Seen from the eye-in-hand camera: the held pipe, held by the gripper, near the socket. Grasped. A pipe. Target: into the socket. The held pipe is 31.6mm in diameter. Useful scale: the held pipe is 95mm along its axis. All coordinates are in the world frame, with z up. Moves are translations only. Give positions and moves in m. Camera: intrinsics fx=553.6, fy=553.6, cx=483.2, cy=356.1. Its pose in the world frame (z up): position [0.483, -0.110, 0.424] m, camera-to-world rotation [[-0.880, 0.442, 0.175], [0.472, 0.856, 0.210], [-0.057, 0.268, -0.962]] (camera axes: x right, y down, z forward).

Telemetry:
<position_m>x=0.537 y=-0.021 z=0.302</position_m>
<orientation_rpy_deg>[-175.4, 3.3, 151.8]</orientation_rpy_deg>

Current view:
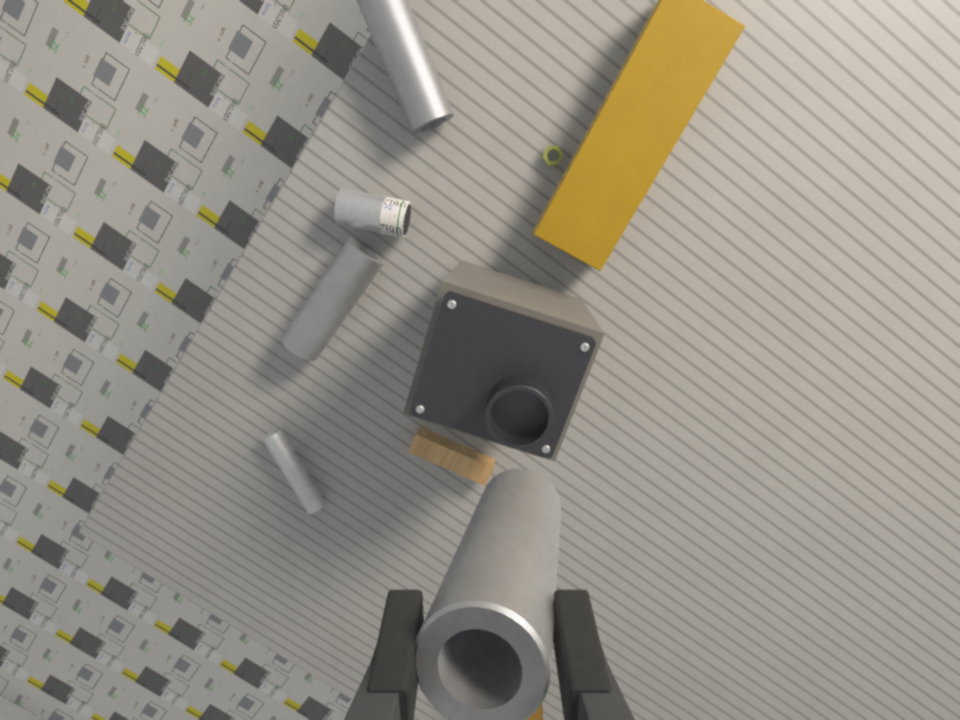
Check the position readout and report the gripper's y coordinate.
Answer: -0.021
